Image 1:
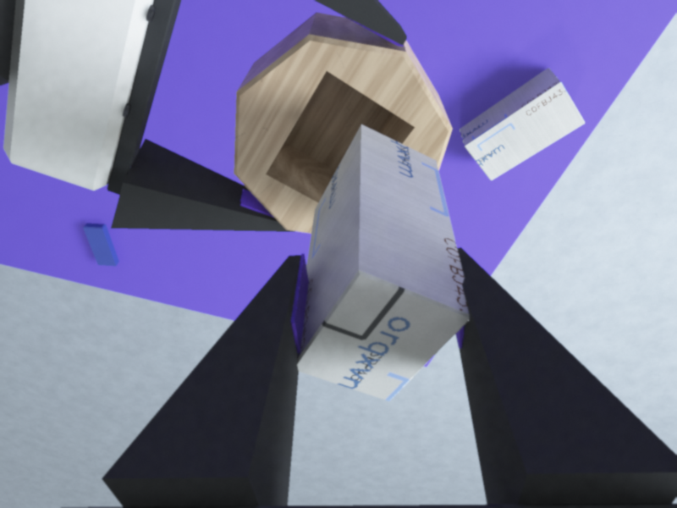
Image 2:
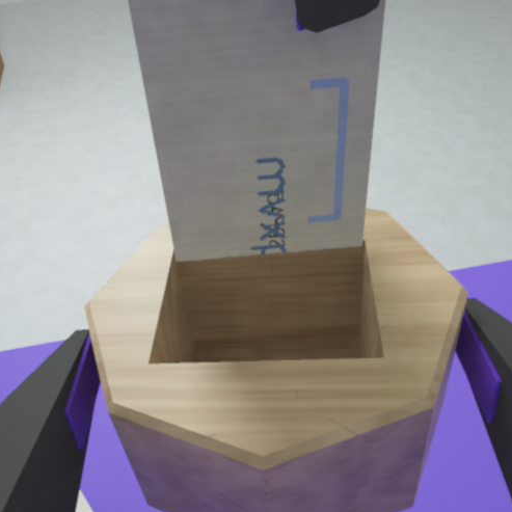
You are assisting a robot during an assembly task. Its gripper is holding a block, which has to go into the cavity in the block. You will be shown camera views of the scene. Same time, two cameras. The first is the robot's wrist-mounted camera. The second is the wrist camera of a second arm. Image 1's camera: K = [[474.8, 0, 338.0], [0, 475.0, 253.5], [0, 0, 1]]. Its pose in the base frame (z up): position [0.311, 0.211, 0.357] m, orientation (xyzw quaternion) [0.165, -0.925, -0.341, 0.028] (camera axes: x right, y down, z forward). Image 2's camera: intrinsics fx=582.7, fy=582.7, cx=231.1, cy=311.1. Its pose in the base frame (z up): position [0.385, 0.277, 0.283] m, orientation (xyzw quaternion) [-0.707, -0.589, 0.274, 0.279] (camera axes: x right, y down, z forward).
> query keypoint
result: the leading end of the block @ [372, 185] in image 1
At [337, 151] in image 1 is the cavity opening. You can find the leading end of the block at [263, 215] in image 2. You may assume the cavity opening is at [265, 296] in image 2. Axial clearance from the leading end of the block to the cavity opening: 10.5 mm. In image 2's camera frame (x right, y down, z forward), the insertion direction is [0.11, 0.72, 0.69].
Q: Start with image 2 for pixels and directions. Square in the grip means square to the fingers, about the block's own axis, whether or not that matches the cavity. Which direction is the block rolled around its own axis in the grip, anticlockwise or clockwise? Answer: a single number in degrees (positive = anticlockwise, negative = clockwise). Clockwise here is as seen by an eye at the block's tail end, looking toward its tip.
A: -31
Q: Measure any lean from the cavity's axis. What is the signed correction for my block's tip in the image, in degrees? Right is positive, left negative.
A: 2°
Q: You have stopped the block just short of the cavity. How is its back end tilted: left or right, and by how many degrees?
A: Right, 2°
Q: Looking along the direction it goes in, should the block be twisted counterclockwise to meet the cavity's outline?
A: No.
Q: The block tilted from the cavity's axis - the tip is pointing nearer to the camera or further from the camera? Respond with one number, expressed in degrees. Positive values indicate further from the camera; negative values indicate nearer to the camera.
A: 0
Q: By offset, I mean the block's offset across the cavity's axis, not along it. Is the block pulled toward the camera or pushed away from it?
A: pushed
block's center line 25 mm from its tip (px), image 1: [373, 225]
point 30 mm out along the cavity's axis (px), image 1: [334, 192]
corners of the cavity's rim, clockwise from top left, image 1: [326, 70], [415, 127], [346, 217], [265, 174]
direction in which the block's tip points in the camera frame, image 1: [0.05, -0.63, 0.77]
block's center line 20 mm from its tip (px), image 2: [259, 131]
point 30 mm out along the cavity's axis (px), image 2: [253, 175]
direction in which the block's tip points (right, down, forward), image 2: [0.08, 0.72, 0.69]
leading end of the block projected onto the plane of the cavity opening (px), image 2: [266, 252]
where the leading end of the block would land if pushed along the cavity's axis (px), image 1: [372, 171]
